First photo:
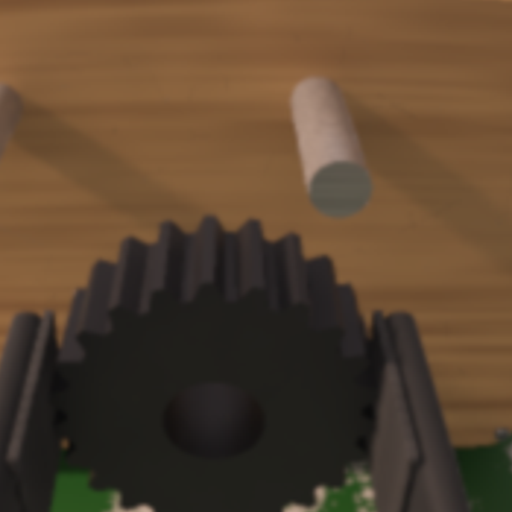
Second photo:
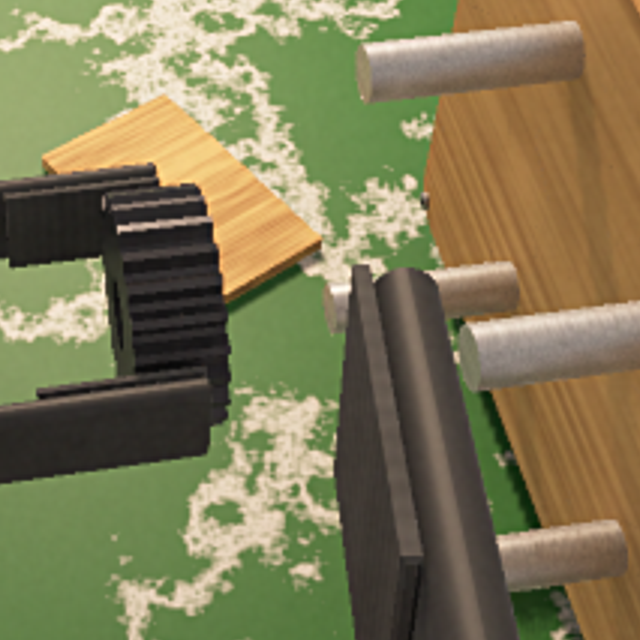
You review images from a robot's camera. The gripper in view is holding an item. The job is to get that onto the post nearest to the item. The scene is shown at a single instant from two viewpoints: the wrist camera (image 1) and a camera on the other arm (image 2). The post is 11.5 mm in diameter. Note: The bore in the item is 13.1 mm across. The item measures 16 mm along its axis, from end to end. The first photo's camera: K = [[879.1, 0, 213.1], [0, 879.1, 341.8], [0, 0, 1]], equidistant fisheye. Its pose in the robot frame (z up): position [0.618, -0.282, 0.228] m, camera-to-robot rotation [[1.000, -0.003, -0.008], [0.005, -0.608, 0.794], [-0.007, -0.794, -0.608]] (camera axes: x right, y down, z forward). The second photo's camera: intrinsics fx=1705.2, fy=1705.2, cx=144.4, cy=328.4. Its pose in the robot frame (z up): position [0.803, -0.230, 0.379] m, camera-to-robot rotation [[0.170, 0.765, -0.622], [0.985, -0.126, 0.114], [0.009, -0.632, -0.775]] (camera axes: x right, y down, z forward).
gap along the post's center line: 39.9 mm
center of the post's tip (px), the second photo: (469, 358)
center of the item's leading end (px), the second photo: (207, 303)
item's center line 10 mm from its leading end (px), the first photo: (214, 393)
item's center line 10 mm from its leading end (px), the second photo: (151, 310)
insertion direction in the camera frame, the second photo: [0.99, -0.13, 0.11]

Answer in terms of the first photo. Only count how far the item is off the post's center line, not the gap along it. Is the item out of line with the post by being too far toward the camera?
No

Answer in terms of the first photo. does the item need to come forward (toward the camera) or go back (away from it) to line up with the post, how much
forward, 1.0 mm
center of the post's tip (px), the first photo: (340, 189)

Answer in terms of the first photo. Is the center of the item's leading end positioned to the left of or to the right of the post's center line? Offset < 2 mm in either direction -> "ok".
left

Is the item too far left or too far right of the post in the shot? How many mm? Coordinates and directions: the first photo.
Left, 22.3 mm
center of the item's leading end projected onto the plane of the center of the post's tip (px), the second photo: (429, 275)
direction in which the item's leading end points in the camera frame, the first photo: [0.02, -0.61, 0.79]
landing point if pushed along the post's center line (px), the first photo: (216, 209)
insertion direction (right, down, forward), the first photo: [0.00, -0.61, 0.79]
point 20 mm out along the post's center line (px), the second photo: (352, 373)
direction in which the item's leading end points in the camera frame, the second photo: [0.99, -0.12, 0.11]
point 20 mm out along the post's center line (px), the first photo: (355, 248)
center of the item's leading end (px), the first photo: (215, 346)
